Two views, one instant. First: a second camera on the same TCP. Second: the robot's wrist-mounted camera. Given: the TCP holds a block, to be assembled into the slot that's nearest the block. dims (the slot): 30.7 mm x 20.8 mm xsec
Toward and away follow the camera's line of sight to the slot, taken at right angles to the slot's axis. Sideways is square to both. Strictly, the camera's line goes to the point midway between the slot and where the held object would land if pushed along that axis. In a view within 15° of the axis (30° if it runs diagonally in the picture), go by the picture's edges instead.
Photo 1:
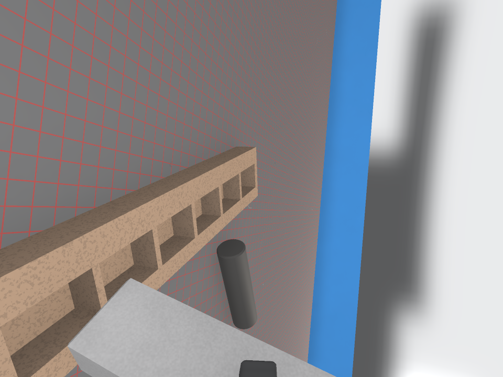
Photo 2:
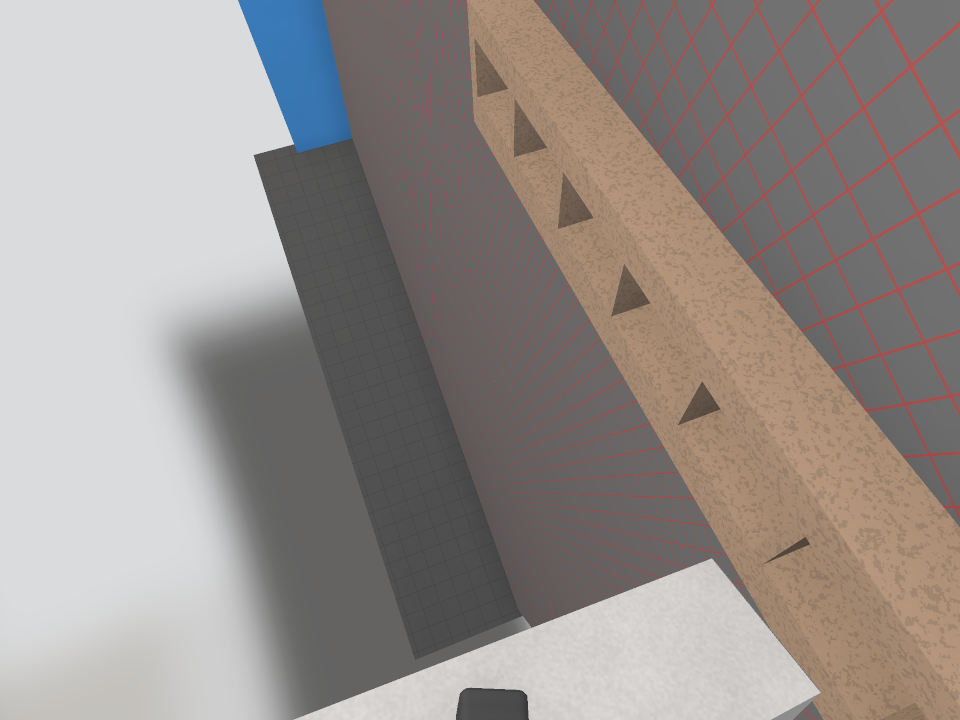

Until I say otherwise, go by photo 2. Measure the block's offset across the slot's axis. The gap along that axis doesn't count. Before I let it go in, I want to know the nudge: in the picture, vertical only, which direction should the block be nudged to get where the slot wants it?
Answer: Down

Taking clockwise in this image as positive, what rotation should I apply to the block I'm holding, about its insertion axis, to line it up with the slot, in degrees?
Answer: +16°

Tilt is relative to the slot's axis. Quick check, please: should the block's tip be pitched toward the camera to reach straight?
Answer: Yes
